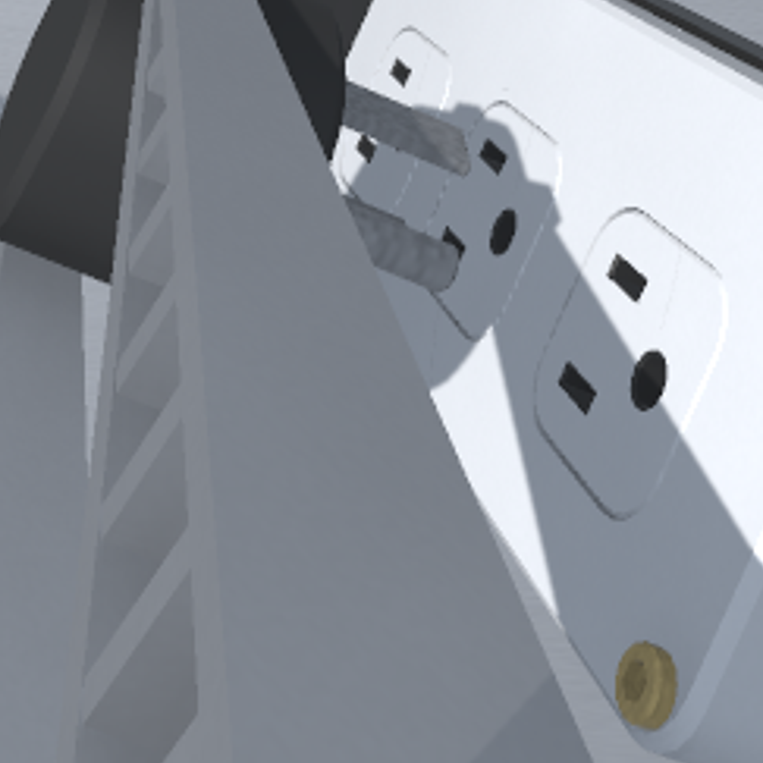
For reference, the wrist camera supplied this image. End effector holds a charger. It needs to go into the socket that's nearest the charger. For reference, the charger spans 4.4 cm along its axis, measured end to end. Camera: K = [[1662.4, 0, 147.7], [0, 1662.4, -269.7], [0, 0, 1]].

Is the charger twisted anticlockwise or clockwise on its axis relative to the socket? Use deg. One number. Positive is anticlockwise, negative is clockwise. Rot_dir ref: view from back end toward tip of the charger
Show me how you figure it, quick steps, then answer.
Across its tip, its midline runs from [408, 283] to [476, 179]
Matched to the socket, that would run from [413, 296] to [471, 167]
So it's rolled about 20° clockwise
=> -20
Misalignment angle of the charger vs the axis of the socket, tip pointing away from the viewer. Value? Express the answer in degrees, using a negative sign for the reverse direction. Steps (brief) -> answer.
Tip at [442, 232]
30 mm back along its center line: [172, 119]
If it were straight, that would be at [175, 121]
The difference has a component of 3.9 px away from the viewer
At about 2.73 px/mm, that's 3.9 / 2.73 = 1.4 mm
Its back end leans asin(1.4 / 30) = 3° that way, so its tip points toward the viewer
=> -3
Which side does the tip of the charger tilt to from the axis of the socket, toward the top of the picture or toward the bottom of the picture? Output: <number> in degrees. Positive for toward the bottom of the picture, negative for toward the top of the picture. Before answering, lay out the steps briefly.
Tip at [442, 232]
30 mm back along its center line: [172, 119]
If it were straight, that would be at [175, 121]
The difference has a component of 1.6 px toward the top of the picture
At about 10.42 px/mm, that's 1.6 / 10.42 = 0.2 mm
Its back end leans asin(0.2 / 30) = 0° that way
=> 0
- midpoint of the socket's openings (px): [622, 354]
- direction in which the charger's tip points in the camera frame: [0.91, 0.41, 0.12]
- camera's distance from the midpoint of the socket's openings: 18.8 cm
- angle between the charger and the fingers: 93°
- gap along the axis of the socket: 22.8 mm
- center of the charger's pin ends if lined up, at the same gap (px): [428, 274]
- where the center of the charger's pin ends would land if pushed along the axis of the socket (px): [635, 311]
